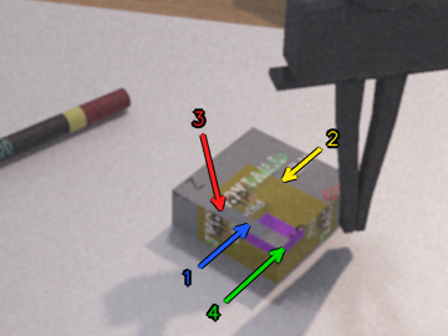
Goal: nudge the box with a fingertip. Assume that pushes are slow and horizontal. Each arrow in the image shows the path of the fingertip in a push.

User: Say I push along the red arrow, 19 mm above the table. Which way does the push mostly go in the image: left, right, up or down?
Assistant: down

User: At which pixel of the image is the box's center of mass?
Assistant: (264, 201)

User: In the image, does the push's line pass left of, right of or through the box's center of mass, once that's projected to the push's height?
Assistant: Left of it

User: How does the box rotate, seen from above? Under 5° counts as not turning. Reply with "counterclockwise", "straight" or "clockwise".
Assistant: counterclockwise
